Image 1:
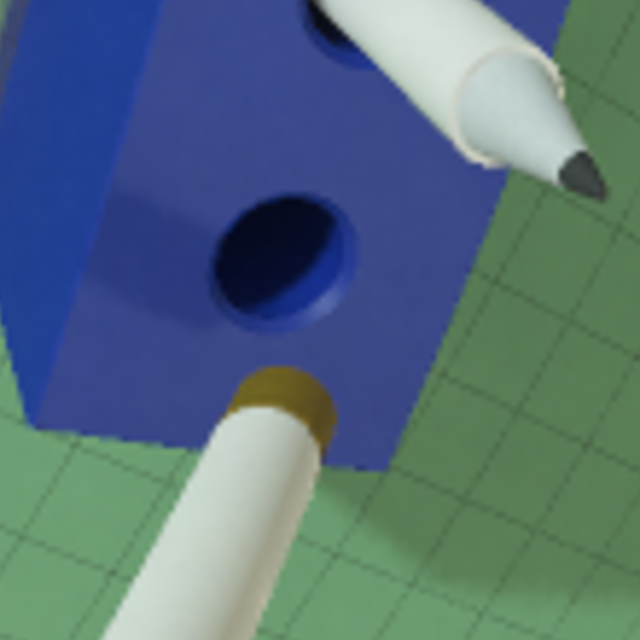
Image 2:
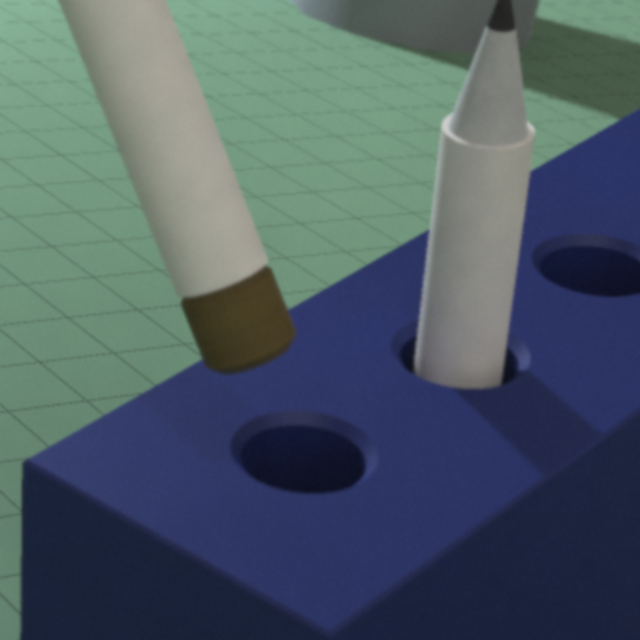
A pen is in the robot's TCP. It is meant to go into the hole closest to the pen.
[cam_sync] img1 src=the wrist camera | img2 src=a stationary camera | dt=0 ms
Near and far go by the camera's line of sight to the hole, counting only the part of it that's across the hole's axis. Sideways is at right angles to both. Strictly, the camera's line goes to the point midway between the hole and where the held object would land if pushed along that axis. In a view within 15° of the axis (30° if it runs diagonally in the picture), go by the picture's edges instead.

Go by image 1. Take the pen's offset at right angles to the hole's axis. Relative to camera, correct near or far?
Near
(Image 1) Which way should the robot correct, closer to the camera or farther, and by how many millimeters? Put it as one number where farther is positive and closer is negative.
-4.1 mm
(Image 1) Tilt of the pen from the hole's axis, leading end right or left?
Right
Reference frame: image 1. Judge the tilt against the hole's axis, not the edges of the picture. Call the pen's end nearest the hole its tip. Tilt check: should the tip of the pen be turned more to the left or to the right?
left
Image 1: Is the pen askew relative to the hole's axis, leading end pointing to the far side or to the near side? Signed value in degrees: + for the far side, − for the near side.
19
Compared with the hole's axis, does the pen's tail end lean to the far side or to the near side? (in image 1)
Near side
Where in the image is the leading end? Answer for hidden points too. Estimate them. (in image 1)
(286, 409)
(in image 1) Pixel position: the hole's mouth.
(284, 264)
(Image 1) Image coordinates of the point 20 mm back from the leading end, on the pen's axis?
(230, 531)
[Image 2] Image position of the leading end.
(254, 358)
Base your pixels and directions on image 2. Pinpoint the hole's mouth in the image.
(303, 451)
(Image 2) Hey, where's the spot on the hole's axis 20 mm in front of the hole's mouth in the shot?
(318, 278)
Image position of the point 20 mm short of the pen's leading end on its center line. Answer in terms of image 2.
(178, 166)
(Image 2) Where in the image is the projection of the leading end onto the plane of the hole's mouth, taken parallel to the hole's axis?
(246, 474)
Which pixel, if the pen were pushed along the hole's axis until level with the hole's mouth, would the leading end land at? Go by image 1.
(244, 330)
